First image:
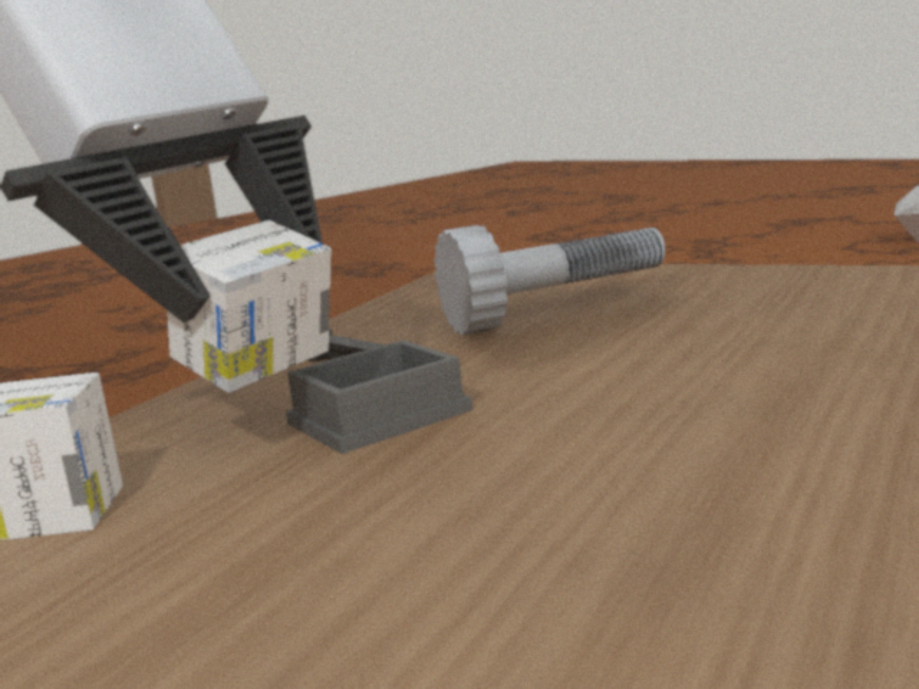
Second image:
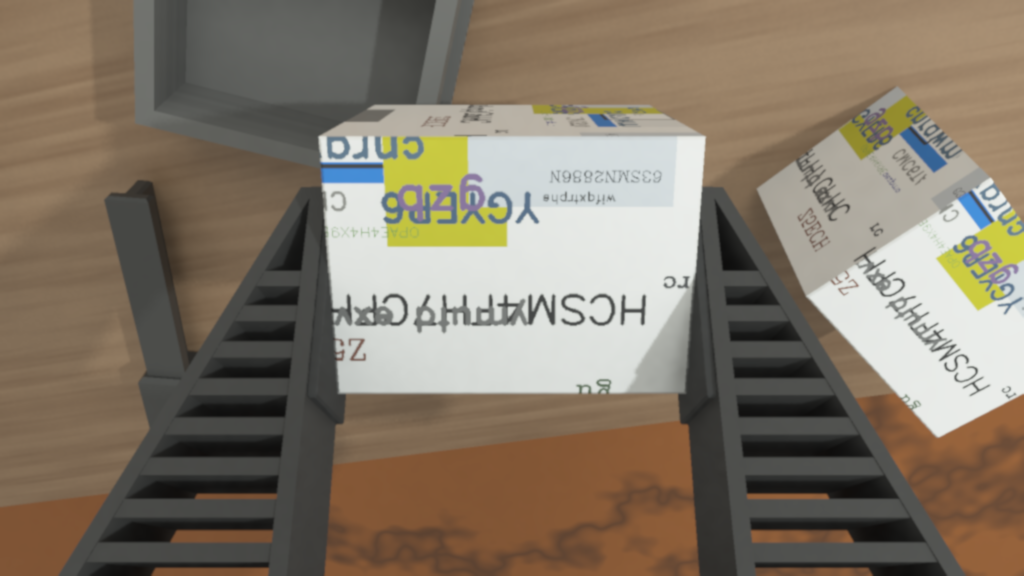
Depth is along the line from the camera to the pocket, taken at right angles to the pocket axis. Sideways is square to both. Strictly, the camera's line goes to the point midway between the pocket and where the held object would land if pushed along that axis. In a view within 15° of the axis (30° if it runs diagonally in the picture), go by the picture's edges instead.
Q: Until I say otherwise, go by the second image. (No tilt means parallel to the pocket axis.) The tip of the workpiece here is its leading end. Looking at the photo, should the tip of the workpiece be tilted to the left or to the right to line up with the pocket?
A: To the left.
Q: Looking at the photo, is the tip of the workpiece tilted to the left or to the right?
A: To the right.
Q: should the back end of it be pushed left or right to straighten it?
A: right
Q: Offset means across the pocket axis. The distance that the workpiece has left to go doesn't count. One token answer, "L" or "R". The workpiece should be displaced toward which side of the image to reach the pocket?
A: L
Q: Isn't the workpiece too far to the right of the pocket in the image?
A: Yes
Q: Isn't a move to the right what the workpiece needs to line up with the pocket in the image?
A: No
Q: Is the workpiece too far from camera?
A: Yes
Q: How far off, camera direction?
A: 2.6 mm too far from the camera.
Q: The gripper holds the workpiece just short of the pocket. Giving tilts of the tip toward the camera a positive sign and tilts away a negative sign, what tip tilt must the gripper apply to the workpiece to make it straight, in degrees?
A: +16°
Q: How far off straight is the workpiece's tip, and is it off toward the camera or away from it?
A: 16°, away from the camera
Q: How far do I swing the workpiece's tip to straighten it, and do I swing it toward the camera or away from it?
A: 16°, toward the camera
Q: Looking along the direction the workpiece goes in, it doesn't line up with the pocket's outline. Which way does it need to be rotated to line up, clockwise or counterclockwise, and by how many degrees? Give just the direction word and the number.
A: clockwise 15
